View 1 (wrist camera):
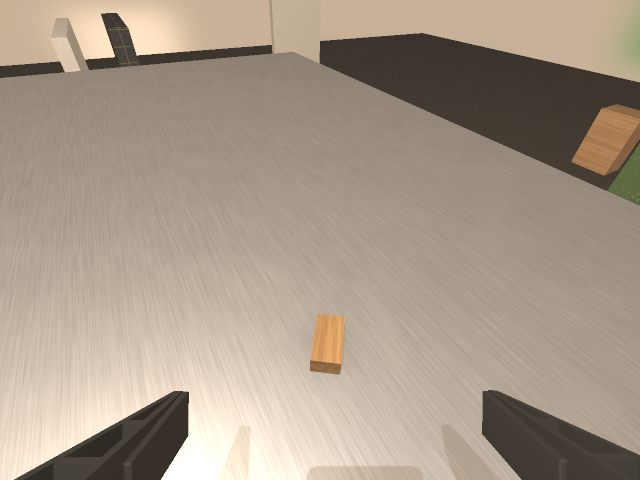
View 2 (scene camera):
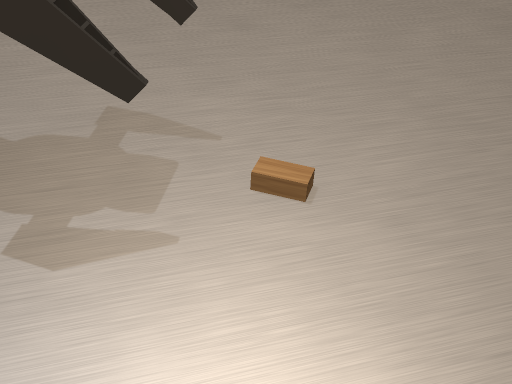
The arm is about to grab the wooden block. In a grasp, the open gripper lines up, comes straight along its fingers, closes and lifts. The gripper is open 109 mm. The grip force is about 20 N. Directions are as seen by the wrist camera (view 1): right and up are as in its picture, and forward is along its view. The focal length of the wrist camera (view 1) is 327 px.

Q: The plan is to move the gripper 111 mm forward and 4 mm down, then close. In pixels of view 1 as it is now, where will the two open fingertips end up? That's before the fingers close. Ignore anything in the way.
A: (251, 336) and (404, 336)

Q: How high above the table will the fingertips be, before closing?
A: 12 mm

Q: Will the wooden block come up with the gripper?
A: Yes
